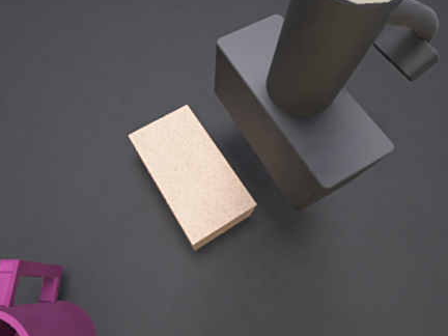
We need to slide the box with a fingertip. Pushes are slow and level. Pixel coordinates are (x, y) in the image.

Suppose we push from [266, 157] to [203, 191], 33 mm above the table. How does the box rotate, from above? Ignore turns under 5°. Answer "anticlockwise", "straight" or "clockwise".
clockwise
